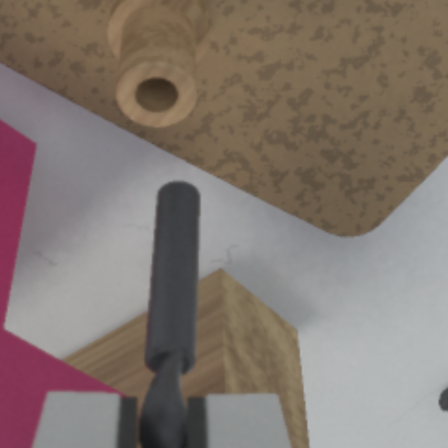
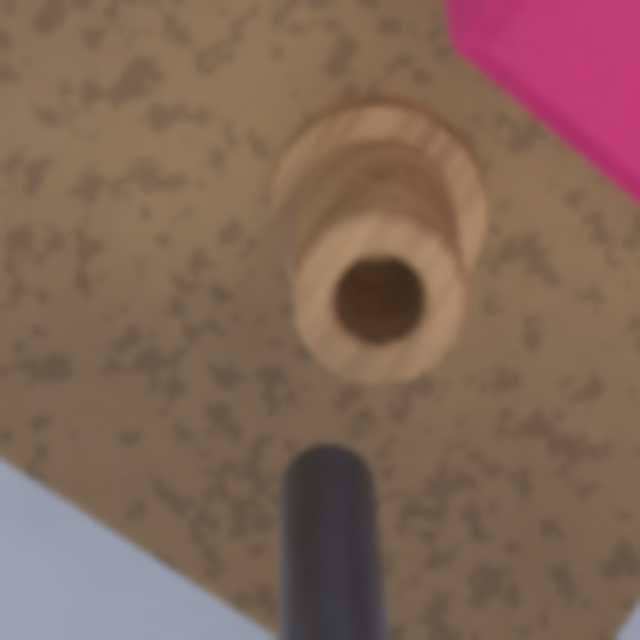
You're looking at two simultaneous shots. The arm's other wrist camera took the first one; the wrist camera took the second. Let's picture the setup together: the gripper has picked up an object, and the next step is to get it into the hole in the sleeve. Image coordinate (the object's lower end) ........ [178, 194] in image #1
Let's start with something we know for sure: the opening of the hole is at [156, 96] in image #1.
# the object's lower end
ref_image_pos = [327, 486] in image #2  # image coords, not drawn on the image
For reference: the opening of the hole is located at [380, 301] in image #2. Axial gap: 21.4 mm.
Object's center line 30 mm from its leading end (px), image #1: [167, 398]
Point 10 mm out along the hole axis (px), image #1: [154, 143]
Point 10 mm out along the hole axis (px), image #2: [382, 368]
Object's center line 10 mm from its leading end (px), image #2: [332, 582]
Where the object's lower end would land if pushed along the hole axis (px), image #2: [331, 324]
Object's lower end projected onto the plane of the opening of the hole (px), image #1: [179, 87]
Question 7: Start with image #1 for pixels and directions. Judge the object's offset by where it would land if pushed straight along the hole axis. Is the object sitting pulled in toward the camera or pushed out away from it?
Pulled in toward the camera, 1.5 mm.
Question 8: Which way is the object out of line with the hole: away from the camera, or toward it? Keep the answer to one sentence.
It is out of line toward the camera.
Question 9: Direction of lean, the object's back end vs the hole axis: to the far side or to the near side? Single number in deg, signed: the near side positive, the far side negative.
0
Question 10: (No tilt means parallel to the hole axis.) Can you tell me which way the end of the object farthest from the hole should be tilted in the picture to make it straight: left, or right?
Right
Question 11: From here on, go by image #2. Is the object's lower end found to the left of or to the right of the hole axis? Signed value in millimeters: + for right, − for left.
-3.0
